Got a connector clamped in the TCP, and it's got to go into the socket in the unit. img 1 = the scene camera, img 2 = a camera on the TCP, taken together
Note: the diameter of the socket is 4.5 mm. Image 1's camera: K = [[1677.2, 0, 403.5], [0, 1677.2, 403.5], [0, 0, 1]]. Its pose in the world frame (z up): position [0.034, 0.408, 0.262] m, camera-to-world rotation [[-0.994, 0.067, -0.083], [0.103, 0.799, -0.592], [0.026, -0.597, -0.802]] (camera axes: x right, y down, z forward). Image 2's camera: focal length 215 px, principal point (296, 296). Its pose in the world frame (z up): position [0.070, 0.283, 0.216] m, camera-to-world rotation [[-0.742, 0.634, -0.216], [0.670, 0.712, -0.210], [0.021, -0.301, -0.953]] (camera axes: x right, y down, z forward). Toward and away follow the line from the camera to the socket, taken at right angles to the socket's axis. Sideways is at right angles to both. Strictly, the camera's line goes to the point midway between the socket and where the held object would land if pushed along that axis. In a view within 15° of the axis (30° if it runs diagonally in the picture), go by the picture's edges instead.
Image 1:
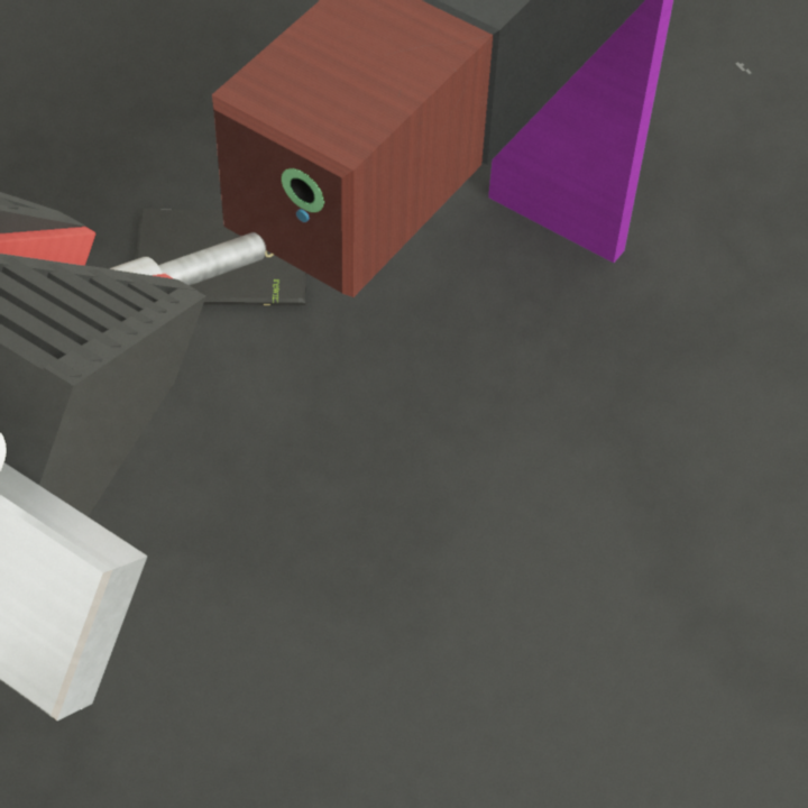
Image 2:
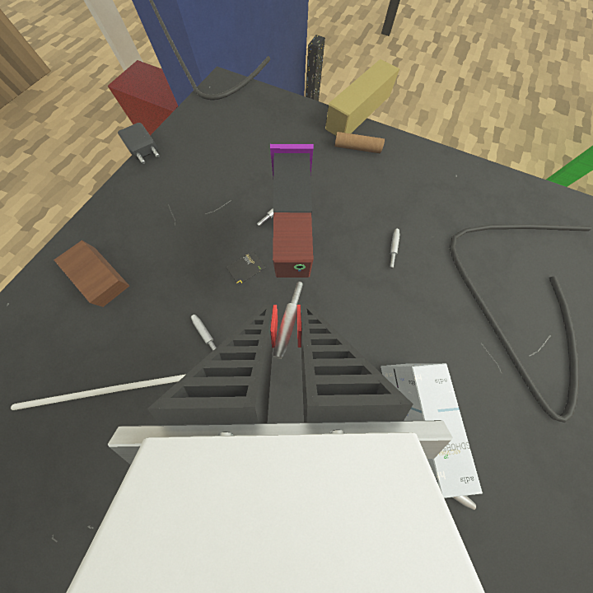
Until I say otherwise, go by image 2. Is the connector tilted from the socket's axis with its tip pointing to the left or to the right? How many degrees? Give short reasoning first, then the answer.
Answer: Tip at (300, 282)
30 mm back along its center line: (287, 324)
If it were straight, that would be at (301, 329)
The difference has a component of 13.1 px to the left
At about 1.69 px/mm, that's 13.1 / 1.69 = 7.8 mm
Its rear end leans asin(7.8 / 30) = 15° that way, so its tip points to the right
=> 15° right
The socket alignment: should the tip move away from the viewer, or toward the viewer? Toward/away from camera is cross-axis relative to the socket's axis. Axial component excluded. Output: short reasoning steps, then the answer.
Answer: Image 2: tip at (300, 282), socket at (299, 267)
Image 1: tip at (259, 245), socket at (302, 190)
Let g be the gap along the axis, d the offset away from image 2's camera, and s the offset to the right in image 2
s ≈ 0.0 mm
In image 2 it looks 10.2 mm out along the axis: 0.9 g + 0.43 d = 10.2
In image 1 it looks 1.4 mm across the axis (down is positive): 0.55 d + 0.83 s = 1.4
Solving: g = 10.1 mm, d = 2.5 mm
=> toward
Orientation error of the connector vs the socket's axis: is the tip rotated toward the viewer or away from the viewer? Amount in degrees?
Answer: 15° away
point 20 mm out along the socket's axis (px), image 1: (213, 276)
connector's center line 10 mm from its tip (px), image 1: (201, 265)
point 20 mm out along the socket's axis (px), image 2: (300, 296)
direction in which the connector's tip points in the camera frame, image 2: [0.25, -0.82, 0.51]
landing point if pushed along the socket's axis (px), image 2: (299, 268)
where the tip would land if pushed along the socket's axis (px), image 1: (303, 202)
